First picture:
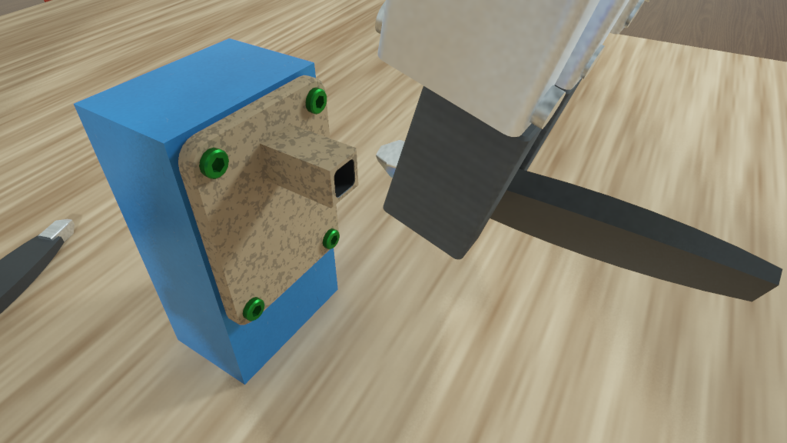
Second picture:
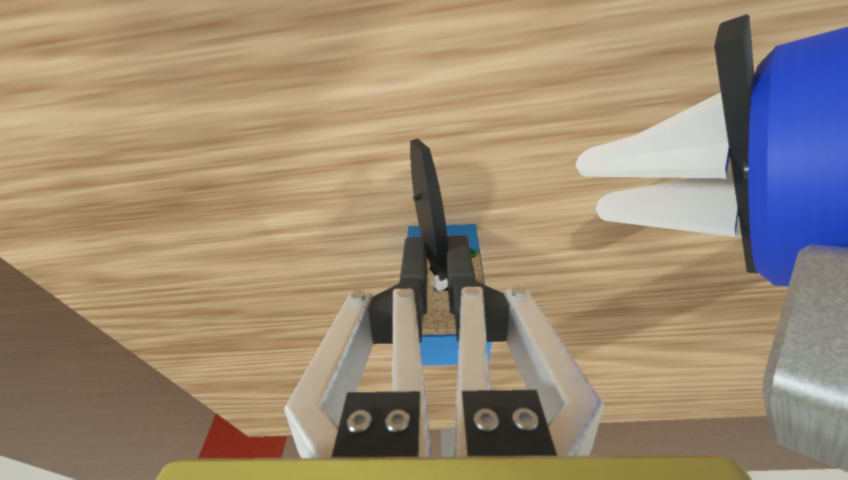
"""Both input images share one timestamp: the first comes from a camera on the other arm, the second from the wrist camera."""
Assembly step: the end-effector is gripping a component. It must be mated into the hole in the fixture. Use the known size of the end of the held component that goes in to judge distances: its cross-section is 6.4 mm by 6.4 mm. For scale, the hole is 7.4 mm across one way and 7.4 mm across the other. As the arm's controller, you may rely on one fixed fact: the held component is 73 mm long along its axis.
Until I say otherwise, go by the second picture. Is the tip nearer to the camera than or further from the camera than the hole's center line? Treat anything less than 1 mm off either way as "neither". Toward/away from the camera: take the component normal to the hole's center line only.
nearer
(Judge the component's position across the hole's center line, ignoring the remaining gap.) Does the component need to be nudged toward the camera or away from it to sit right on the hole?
Away from it
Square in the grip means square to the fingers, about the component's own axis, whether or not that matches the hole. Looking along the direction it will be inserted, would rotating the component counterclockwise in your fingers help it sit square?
No
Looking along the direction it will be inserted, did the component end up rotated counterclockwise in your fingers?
Yes
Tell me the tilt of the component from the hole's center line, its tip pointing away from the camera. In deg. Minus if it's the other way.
-2.7
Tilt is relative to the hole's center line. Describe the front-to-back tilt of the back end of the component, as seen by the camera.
Leaning away from the camera
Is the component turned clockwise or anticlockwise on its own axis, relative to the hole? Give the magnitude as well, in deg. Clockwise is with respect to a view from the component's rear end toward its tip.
26.4° anticlockwise
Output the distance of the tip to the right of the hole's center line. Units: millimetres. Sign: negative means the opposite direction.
-0.5
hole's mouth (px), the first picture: [344, 178]
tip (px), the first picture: [379, 153]
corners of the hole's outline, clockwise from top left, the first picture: [333, 173], [353, 157], [355, 183], [336, 199]
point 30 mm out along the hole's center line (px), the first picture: [461, 224]
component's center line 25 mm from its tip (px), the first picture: [491, 191]
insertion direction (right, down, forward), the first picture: [-0.84, -0.35, 0.42]
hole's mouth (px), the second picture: [441, 284]
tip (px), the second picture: [440, 288]
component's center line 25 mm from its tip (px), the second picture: [435, 249]
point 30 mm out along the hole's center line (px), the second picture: [441, 242]
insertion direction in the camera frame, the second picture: [0.05, 0.72, 0.69]
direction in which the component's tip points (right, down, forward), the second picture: [0.13, 0.75, 0.65]
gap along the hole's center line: 9.5 mm
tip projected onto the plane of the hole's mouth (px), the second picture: [441, 300]
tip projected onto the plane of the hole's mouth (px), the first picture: [343, 140]
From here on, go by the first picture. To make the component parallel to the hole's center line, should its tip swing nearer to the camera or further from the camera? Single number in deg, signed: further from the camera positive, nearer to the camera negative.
+5.4
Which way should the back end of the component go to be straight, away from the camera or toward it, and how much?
Toward the camera, 5.4 degrees.
